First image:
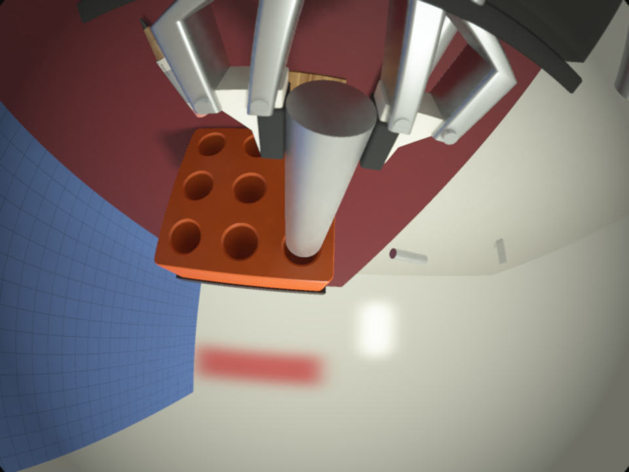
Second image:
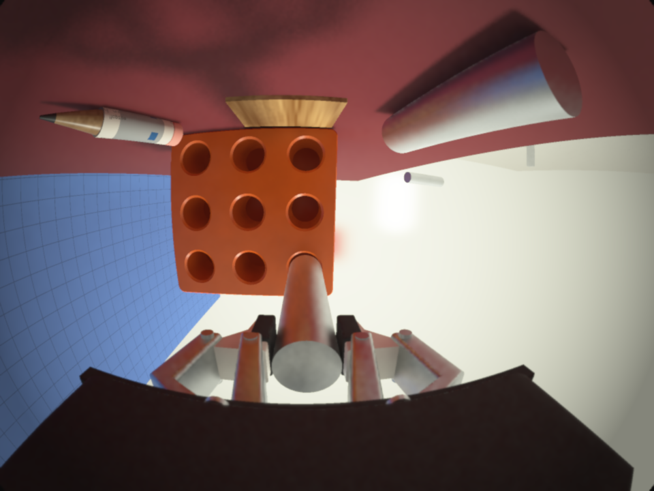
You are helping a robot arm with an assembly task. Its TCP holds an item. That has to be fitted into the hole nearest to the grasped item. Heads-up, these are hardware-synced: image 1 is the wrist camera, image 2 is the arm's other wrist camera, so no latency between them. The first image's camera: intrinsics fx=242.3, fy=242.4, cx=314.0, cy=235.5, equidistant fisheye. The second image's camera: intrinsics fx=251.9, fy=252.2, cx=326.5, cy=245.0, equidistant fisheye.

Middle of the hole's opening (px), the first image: (301, 246)
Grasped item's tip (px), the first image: (303, 239)
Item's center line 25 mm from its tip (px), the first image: (306, 224)
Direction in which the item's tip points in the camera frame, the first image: [-0.11, 0.33, 0.94]
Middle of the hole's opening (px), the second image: (304, 268)
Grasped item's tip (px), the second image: (305, 270)
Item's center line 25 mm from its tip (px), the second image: (305, 283)
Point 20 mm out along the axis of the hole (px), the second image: (304, 277)
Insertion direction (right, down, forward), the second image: [-0.08, -0.22, 0.97]
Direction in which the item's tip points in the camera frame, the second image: [-0.08, -0.22, 0.97]
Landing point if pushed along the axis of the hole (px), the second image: (305, 266)
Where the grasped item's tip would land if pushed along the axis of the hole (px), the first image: (303, 244)

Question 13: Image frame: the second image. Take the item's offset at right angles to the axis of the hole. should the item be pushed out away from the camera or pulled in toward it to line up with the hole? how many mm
pushed out away from the camera, 1.9 mm

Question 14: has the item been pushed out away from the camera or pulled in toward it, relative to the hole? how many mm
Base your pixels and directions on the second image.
pulled in toward the camera, 1.9 mm

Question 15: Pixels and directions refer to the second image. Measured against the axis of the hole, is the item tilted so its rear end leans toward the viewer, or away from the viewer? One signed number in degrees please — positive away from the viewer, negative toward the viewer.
0.0

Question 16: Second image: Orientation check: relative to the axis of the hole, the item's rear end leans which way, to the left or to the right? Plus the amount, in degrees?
0.3 deg right

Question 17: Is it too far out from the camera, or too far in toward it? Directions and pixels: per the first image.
Too far out from the camera, 1.9 mm.
